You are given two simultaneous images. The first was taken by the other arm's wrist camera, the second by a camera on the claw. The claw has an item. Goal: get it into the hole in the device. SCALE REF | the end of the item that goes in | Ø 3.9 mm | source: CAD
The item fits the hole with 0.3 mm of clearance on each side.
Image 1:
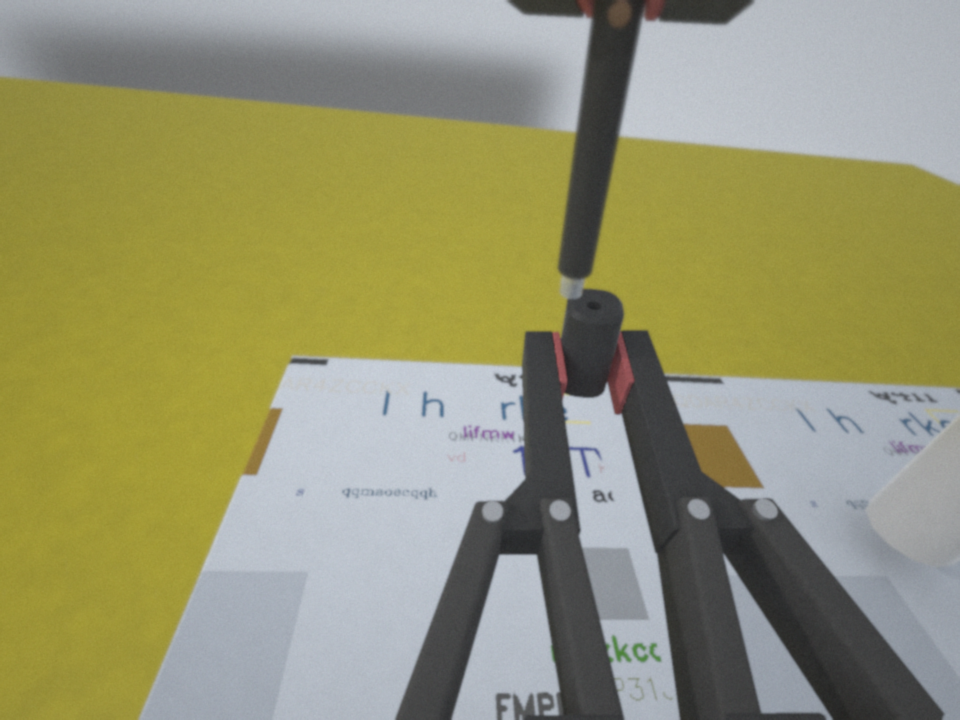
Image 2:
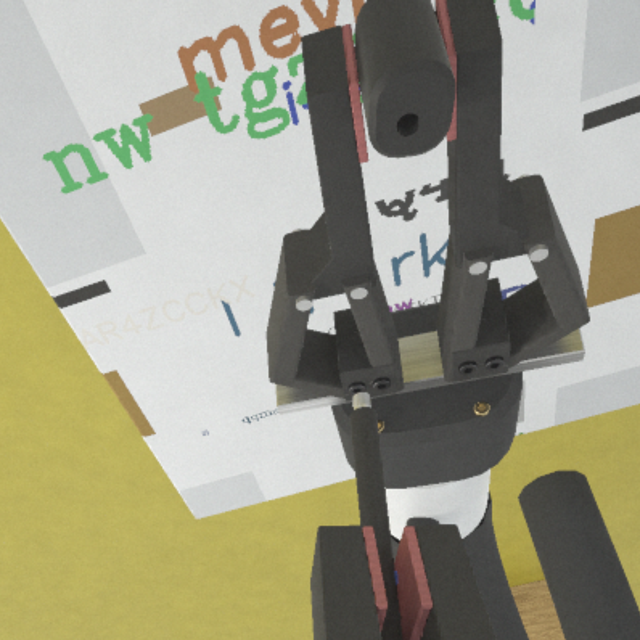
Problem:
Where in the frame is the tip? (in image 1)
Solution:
(570, 292)

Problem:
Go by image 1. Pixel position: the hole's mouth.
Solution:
(594, 305)

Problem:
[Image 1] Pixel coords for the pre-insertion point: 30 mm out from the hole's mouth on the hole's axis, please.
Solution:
(616, 201)

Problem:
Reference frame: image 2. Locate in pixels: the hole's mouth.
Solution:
(408, 124)

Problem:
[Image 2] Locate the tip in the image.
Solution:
(361, 397)

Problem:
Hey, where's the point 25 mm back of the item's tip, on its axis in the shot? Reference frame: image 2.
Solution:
(371, 493)

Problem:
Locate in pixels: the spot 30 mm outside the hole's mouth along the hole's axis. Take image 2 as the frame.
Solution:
(431, 223)

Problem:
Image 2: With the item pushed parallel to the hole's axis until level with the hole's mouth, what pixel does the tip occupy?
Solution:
(349, 309)

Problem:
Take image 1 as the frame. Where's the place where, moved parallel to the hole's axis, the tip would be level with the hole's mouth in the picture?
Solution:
(551, 407)

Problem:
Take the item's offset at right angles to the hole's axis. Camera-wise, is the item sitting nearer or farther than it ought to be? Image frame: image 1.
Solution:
nearer

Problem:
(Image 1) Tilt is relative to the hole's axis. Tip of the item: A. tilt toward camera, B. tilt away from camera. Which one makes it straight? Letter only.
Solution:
A

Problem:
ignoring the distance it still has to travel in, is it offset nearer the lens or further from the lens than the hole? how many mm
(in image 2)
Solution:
further from the lens, 40 mm

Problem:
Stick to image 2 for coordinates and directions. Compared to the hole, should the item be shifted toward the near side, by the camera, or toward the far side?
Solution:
Toward the near side, 40 mm.
